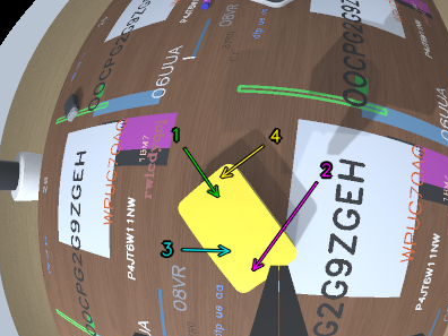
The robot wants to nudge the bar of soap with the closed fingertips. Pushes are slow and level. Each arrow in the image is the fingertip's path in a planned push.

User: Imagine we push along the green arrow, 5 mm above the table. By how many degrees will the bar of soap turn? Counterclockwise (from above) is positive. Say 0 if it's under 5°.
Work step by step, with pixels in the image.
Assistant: The push goes from [184, 148] to [217, 196].
In the image, it goes mostly down.
The center of mass is at [238, 228].
The push's line passes through the center of mass.
Pushing down, through the center of mass, slides it with almost no turn.
Answer: 0
